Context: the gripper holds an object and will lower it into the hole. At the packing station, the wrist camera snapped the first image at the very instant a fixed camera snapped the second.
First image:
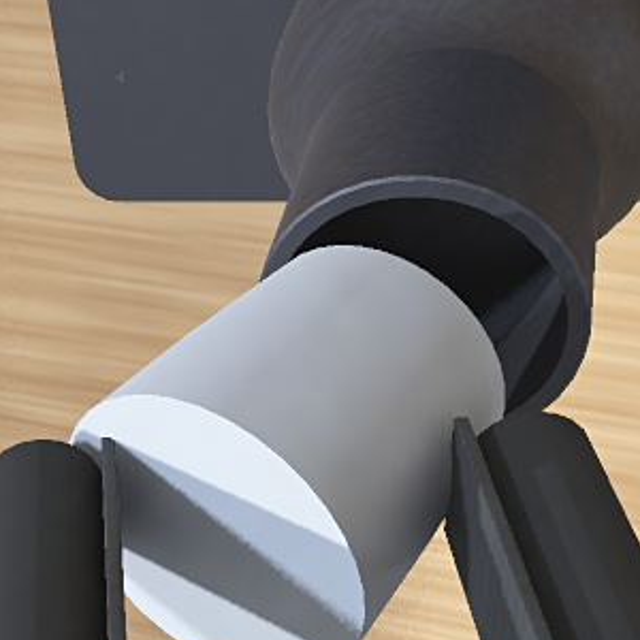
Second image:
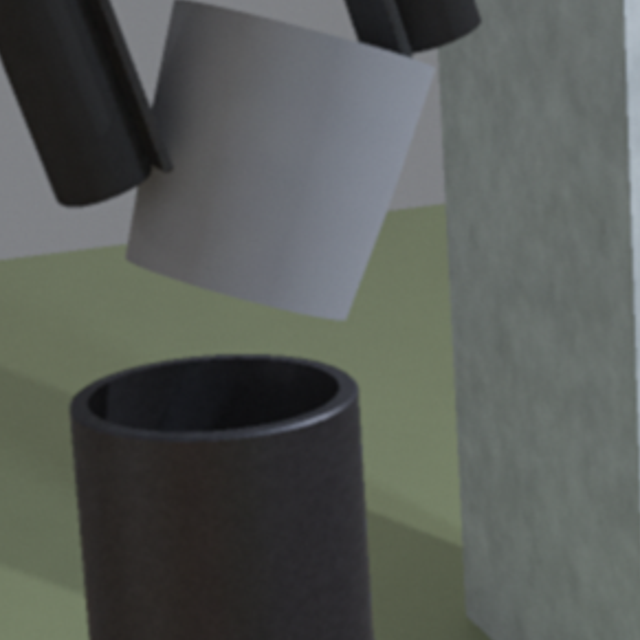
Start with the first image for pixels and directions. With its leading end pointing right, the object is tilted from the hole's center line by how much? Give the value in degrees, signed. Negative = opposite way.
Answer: 21
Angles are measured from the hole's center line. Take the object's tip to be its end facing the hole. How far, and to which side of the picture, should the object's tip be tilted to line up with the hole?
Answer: 21° to the left
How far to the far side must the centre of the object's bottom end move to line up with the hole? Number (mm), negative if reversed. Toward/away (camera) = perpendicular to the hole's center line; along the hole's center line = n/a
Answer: 3.3
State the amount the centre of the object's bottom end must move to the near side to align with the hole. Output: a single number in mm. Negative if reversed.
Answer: -3.3
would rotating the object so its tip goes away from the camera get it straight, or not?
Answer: yes
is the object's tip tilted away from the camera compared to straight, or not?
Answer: no
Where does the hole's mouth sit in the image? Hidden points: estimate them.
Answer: (417, 320)
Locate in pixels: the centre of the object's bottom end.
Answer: (376, 362)
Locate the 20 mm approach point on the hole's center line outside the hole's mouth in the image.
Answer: (396, 419)
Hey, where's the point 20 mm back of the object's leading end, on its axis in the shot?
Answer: (282, 462)
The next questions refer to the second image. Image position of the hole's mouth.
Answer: (213, 393)
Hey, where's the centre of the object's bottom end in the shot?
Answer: (235, 288)
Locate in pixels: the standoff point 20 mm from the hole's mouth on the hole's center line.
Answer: (202, 247)
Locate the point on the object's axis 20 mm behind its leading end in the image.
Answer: (275, 140)
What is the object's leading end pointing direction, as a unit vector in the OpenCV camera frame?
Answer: [-0.26, 0.96, 0.04]
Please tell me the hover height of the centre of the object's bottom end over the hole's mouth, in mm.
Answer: 14.8
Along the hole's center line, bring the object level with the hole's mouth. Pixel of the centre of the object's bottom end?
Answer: (243, 396)
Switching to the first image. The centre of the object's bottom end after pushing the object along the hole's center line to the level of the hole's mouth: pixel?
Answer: (393, 292)
